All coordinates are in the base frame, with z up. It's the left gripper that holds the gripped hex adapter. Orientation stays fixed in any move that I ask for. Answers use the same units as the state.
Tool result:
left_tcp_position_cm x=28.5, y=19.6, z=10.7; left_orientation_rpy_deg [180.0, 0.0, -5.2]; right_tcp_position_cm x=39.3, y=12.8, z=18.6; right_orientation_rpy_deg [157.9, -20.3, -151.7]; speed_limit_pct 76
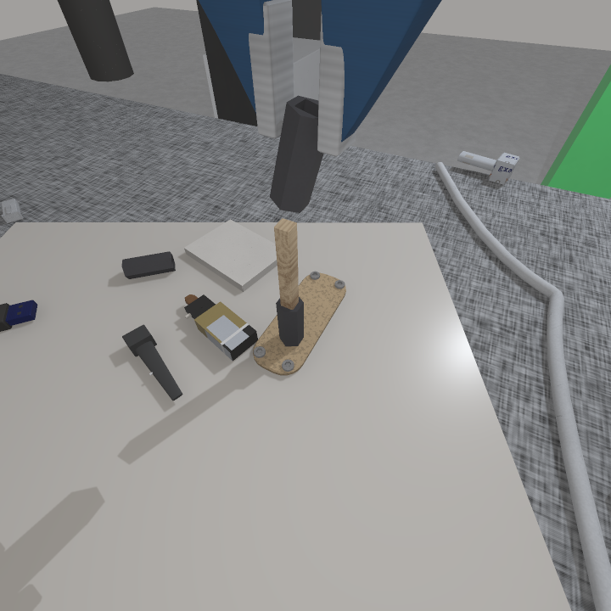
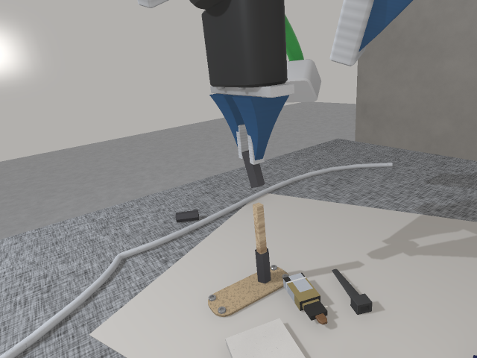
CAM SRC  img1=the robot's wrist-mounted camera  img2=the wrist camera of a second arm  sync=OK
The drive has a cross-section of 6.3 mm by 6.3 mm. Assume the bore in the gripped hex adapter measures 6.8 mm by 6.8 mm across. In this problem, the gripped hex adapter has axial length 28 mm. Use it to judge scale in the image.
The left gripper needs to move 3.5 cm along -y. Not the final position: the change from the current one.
x=0.0, y=-3.5, z=0.0

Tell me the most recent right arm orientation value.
[157.9, -20.3, -151.7]
